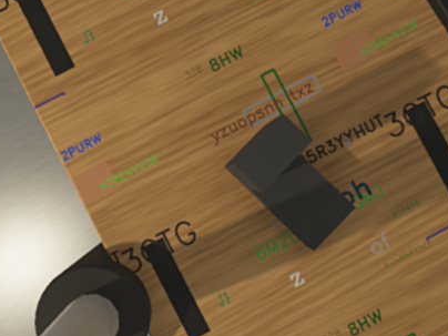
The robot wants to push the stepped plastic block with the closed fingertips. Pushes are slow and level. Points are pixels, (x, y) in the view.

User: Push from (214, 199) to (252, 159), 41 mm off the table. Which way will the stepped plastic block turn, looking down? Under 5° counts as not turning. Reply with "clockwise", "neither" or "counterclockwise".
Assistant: clockwise
